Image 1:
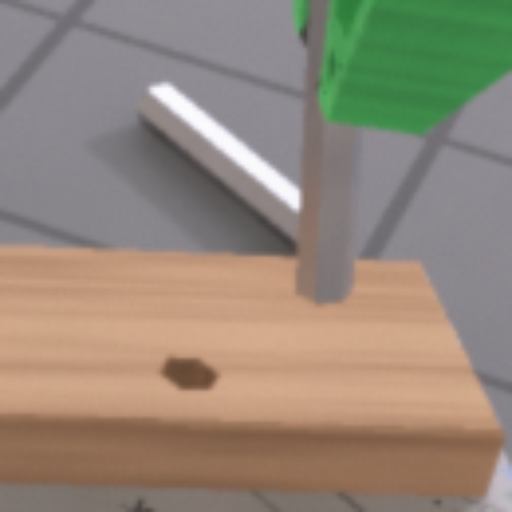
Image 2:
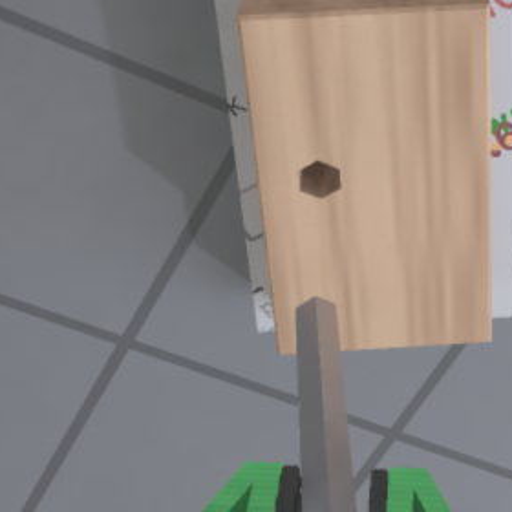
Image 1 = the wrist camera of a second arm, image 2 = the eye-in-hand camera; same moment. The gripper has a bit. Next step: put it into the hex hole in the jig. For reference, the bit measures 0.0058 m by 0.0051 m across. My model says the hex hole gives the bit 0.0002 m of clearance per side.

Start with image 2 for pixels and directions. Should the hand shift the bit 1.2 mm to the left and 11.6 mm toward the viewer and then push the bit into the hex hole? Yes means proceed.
No. Tilt the bit's back end 6° to the left and 9° away from the viewer, pivoting on its tip. Twist it 3° anticlockwise, as seen from its back end. Then make that move, and guide it straight in.
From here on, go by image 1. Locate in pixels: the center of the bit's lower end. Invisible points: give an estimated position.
(324, 294)
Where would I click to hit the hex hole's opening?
(189, 373)
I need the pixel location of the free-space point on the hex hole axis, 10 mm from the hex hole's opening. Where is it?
(208, 291)
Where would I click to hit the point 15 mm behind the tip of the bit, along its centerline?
(331, 156)
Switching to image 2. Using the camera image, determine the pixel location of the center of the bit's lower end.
(315, 314)
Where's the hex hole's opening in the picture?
(319, 179)
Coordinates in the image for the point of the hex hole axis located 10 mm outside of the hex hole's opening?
(313, 237)
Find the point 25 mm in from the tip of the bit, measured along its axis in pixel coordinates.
(327, 494)
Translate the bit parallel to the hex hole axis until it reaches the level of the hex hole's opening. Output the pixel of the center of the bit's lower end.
(321, 248)
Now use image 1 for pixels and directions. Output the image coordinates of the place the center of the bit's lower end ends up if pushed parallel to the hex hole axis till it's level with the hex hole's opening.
(300, 380)
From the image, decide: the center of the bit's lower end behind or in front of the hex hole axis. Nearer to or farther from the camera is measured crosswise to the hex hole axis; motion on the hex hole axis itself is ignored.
behind
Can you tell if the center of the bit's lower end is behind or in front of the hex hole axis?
behind
